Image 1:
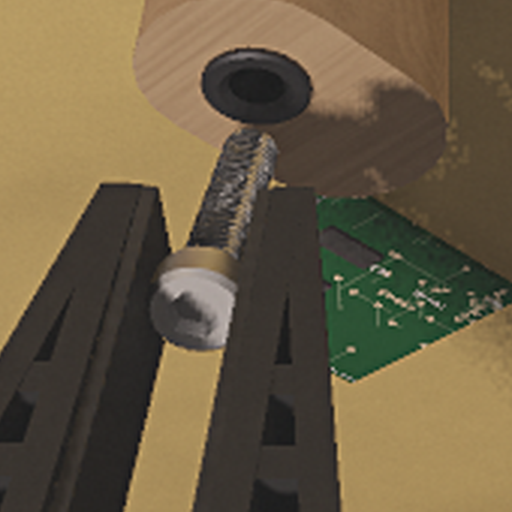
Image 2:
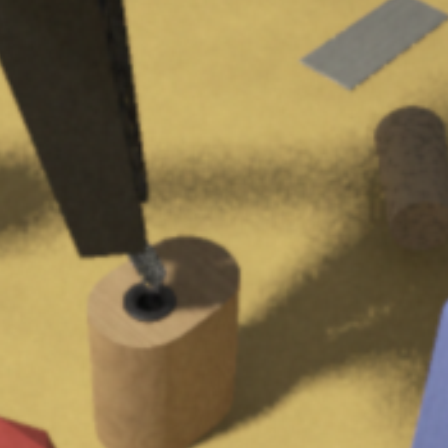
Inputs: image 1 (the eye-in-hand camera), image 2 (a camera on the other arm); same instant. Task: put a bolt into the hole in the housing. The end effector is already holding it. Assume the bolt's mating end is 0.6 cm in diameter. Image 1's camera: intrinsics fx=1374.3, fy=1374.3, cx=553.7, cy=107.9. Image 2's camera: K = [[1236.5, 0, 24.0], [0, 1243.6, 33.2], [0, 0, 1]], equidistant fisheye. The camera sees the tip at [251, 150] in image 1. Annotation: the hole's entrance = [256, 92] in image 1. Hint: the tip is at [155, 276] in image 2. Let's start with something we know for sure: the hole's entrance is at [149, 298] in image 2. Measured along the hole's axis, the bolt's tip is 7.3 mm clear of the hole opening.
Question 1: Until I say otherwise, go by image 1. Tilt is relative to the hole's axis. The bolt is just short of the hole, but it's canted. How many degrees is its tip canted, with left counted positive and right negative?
-5.7°
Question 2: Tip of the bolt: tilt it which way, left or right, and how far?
5.7° to the left
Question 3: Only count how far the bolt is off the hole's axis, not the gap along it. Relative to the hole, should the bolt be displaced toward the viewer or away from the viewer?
Toward the viewer
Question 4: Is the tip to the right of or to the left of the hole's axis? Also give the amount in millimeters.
0.3 mm right
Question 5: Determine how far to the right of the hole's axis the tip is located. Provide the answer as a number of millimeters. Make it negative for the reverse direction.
+0.3
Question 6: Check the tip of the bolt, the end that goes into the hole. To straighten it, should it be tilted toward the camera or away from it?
Toward the camera
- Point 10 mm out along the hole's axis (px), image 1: [246, 162]
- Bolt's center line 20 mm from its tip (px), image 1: [216, 251]
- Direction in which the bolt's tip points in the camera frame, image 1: [-0.03, -0.46, 0.89]
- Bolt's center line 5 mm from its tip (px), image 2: [146, 262]
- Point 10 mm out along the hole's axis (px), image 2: [148, 268]
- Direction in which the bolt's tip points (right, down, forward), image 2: [0.44, 0.73, 0.51]
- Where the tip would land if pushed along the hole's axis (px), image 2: [155, 298]
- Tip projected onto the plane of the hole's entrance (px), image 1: [257, 100]
